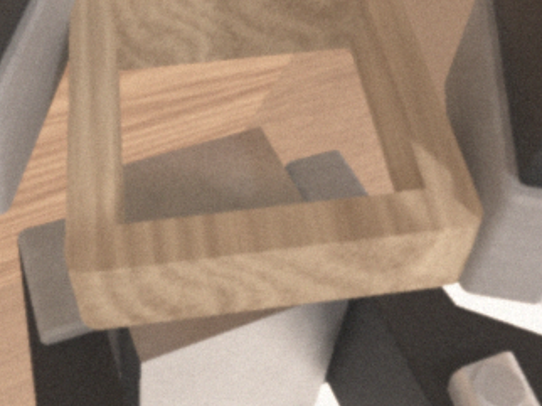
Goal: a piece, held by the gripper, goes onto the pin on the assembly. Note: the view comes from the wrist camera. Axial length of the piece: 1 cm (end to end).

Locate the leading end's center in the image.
(251, 151)

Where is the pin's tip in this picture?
(208, 229)

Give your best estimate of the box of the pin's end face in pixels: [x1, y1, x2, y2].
[74, 126, 353, 363]

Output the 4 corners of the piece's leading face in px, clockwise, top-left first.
(82, 48), (376, 19), (469, 284), (81, 333)

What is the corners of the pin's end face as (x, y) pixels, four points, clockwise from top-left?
(74, 177), (260, 126), (353, 285), (141, 363)

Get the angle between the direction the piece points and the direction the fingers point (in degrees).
6

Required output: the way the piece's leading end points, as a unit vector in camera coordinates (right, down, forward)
[0.01, 0.73, 0.69]

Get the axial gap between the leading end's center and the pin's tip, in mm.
12.0

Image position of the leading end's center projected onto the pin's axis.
(216, 160)

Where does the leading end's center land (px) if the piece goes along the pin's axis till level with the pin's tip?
(241, 221)

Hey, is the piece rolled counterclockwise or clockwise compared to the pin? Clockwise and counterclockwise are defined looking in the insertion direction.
Clockwise

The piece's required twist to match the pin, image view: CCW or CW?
CCW

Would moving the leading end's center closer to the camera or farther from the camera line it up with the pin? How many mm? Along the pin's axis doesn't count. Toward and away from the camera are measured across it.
1.7 mm closer

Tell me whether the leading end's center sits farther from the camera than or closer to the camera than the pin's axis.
Farther

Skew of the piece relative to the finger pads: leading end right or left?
Right

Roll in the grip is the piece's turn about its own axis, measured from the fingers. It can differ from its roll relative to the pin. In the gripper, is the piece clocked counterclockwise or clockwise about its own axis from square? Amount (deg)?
15 degrees counterclockwise

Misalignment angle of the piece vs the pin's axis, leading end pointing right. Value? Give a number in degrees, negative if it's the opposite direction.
5

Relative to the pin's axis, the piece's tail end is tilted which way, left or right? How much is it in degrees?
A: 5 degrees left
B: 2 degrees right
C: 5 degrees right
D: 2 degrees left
A

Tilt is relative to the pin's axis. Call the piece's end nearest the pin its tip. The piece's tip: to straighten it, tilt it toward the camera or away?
Toward, by 3°.

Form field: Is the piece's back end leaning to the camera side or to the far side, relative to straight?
The back end leans 3° to the camera side.
